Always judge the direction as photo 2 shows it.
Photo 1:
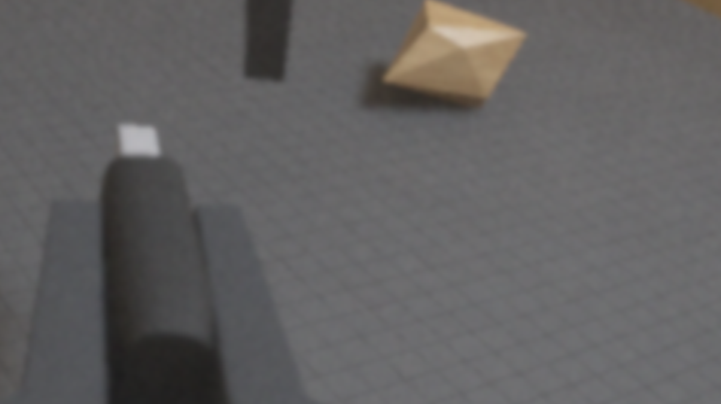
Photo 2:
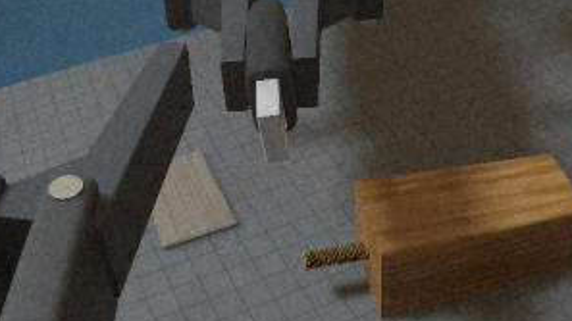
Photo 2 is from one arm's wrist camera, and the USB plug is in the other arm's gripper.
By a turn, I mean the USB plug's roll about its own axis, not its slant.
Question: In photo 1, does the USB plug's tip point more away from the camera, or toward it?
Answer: Away
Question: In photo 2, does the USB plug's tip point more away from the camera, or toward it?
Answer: Toward
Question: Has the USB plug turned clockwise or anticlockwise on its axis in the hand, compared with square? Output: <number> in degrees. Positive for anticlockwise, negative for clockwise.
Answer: 4
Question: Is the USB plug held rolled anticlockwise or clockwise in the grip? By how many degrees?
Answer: Anticlockwise, 4 degrees
